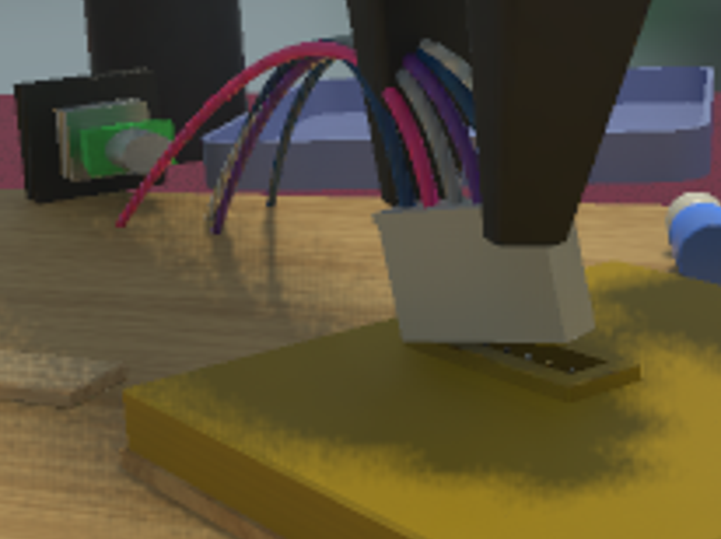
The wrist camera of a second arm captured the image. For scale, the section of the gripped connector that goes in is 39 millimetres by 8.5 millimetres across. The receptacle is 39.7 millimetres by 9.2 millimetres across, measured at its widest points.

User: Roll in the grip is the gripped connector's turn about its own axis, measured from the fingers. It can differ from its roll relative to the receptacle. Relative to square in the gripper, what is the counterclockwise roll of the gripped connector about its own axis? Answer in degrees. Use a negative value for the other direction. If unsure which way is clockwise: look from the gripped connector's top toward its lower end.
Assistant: 24

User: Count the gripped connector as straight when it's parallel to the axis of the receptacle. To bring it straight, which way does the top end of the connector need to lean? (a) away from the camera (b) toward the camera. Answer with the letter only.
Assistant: b

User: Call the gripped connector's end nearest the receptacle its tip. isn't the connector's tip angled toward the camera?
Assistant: yes

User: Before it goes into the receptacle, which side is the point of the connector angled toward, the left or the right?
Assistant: It's angled toward the right.

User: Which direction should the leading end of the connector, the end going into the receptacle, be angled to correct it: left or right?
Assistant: left

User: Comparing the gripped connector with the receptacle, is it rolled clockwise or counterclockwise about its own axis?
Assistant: counterclockwise

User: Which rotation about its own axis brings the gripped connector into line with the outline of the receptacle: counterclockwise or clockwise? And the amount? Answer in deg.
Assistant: 11° clockwise
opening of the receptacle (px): (516, 344)
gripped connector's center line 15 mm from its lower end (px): (479, 255)
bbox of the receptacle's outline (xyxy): [431, 318, 609, 374]
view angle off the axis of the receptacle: 73°
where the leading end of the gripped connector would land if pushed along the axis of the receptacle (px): (496, 353)
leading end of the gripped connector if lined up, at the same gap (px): (515, 327)
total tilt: 9°
